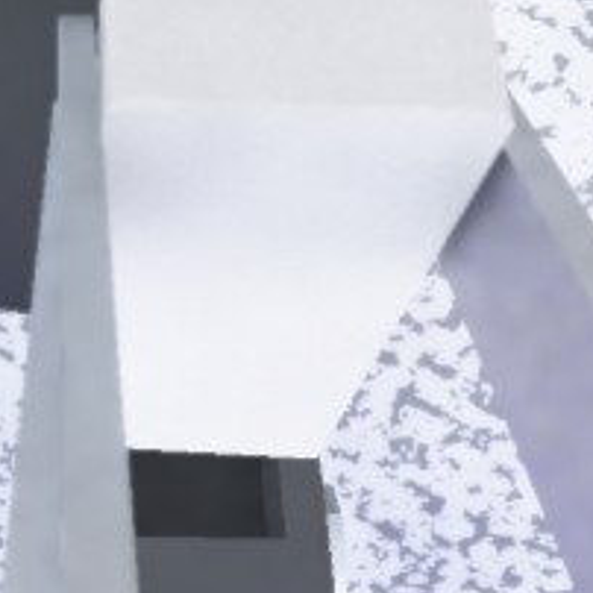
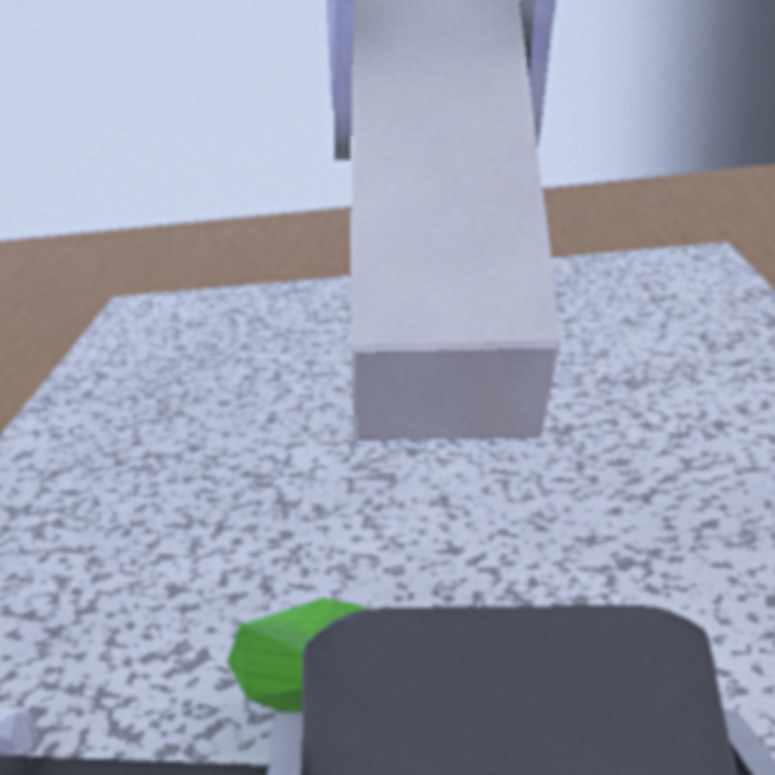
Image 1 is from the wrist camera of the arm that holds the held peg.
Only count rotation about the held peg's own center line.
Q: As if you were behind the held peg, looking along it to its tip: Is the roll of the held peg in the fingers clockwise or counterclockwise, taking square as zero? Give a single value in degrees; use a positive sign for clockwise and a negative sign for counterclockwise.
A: 3
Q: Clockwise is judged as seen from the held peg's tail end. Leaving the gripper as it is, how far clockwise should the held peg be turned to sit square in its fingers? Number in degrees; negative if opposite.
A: -3
